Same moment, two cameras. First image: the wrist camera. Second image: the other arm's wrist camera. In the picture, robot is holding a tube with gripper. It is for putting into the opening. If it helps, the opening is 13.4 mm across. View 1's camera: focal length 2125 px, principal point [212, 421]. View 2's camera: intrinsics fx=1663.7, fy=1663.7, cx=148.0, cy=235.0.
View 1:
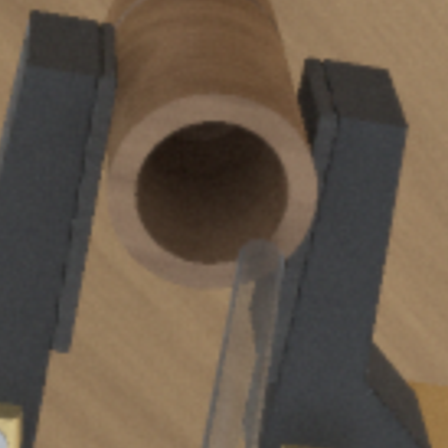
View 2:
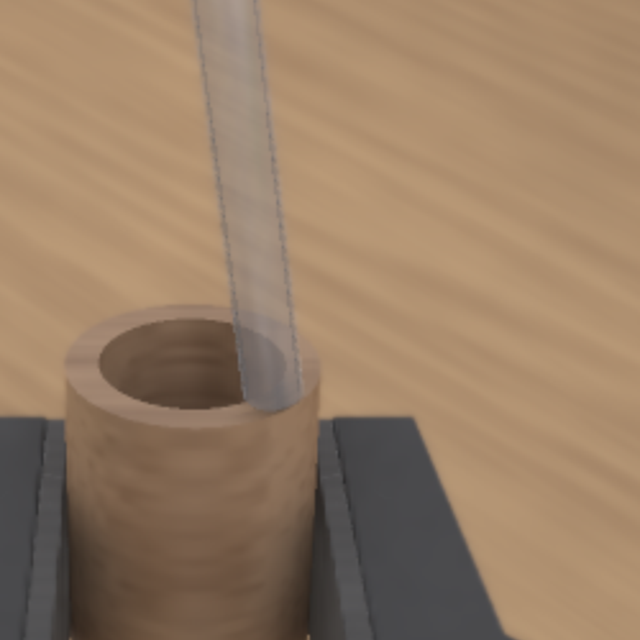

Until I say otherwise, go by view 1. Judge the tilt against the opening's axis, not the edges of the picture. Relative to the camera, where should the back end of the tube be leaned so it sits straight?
Toward the camera

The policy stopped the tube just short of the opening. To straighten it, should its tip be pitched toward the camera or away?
Its tip should be pitched away from the camera.

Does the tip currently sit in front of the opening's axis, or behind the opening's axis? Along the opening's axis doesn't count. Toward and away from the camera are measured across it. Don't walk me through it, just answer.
behind

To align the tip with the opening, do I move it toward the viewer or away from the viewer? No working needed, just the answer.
toward

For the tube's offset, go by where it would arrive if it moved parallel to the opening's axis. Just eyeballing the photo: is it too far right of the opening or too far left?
It's too far right.

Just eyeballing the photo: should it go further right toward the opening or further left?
It should go further left.

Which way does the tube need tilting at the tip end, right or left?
Left

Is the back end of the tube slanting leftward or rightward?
It slants leftward.

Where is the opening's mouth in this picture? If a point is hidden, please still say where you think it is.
[212, 194]

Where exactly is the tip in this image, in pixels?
[261, 260]

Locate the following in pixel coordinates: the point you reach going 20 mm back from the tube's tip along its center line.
[241, 376]

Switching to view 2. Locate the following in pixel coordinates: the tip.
[273, 392]

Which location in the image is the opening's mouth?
[192, 361]

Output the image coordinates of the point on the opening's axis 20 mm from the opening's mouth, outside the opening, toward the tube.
[195, 96]

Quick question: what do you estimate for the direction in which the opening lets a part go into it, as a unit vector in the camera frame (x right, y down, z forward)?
[0.00, 0.91, 0.41]

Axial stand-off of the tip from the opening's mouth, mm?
0 mm

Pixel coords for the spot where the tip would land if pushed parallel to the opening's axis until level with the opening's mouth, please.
[273, 398]

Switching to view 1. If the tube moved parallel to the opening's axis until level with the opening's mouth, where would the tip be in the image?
[260, 257]
